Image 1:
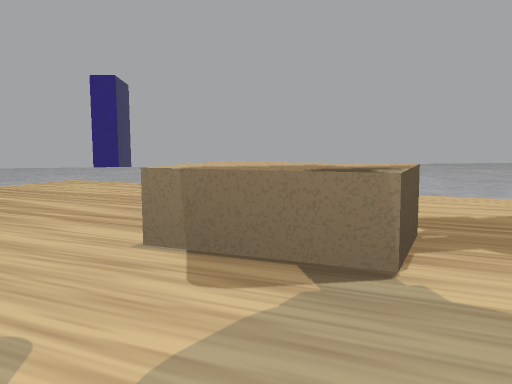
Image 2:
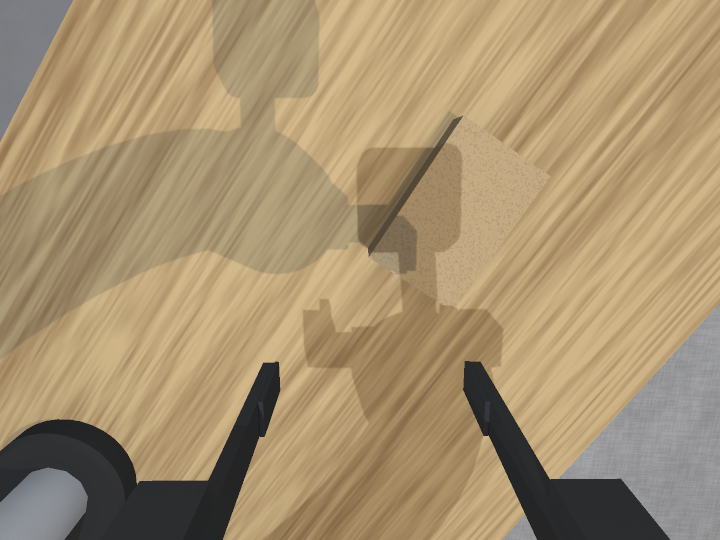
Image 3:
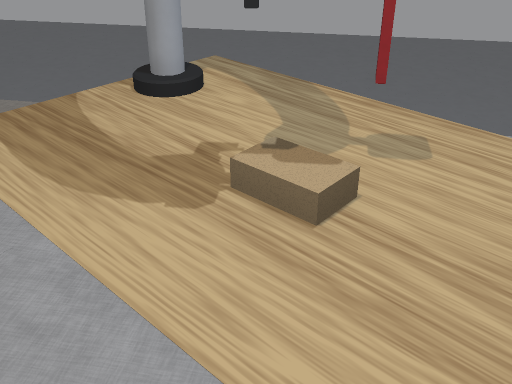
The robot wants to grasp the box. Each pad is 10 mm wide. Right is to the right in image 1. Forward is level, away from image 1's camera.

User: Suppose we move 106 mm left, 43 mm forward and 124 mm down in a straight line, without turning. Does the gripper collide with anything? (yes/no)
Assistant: no
